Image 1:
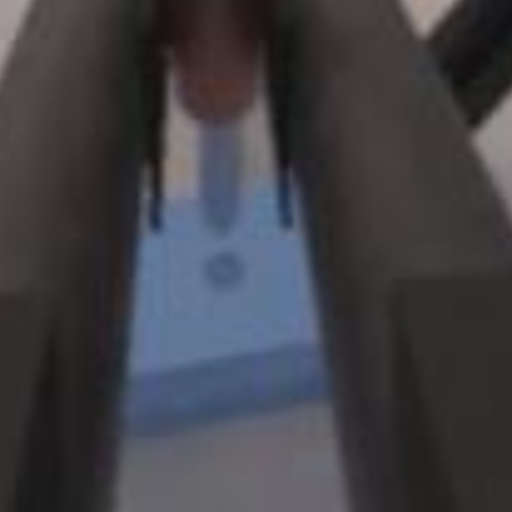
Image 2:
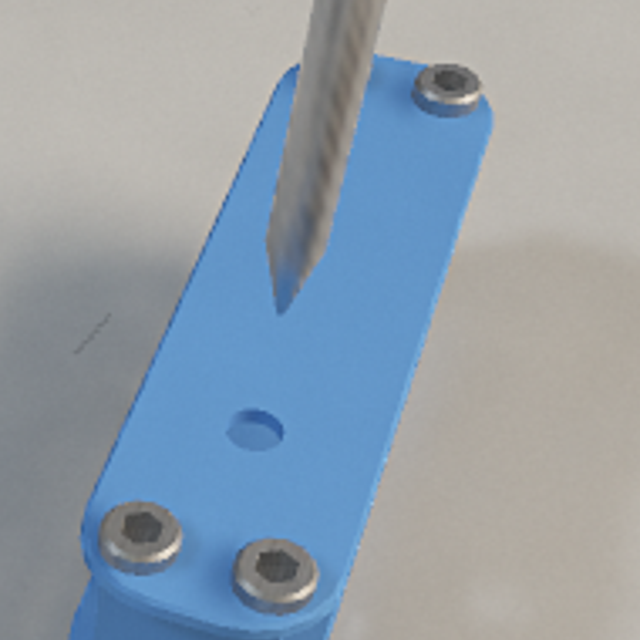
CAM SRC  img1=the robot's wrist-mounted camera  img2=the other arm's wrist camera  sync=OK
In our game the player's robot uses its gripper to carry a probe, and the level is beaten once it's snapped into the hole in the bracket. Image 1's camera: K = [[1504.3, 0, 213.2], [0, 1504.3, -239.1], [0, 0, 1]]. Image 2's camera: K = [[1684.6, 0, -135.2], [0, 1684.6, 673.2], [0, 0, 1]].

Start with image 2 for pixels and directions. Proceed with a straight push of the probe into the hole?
Yes. It's lined up and straight, so guide it straight in.
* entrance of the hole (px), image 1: (223, 272)
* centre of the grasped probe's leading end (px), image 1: (221, 234)
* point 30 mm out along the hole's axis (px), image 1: (220, 182)
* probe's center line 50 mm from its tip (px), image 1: (215, 46)
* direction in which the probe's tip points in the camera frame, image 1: [0.02, 0.61, 0.79]
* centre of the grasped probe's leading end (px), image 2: (280, 312)
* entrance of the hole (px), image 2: (254, 430)
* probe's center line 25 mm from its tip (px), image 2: (342, 36)
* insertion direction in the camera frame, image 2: [0.03, 0.59, 0.81]
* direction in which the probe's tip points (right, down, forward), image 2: [0.03, 0.59, 0.81]
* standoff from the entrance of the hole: 13 mm
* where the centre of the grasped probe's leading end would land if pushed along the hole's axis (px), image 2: (254, 429)
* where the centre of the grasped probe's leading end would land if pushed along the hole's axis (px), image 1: (223, 272)
